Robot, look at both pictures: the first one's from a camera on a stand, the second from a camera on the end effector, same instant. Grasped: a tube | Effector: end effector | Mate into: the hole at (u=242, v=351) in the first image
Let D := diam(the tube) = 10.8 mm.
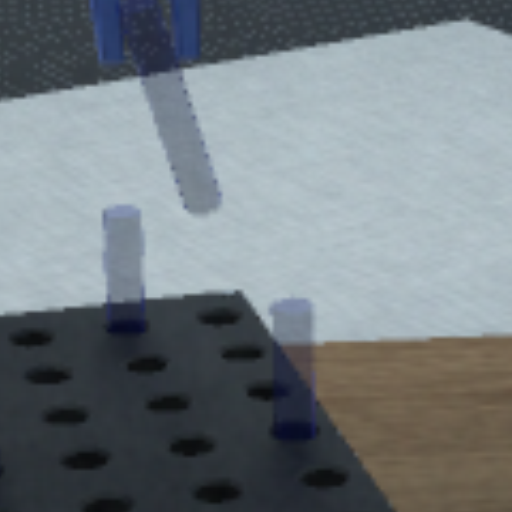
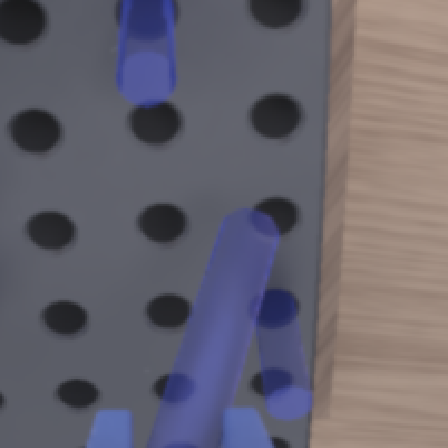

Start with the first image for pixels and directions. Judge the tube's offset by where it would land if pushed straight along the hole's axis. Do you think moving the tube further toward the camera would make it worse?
Yes

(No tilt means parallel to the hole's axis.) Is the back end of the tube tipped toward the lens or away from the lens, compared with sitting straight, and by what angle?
Toward the lens, 14.4°

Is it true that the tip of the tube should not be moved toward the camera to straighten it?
No

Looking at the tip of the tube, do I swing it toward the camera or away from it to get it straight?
Toward

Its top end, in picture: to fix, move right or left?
right

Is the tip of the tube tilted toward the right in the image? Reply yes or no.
yes

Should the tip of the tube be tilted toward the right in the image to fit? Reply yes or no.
no

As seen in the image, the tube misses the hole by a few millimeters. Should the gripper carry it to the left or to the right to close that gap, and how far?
To the right, 9.6 mm

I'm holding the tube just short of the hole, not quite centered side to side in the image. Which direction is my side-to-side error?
Leftward.
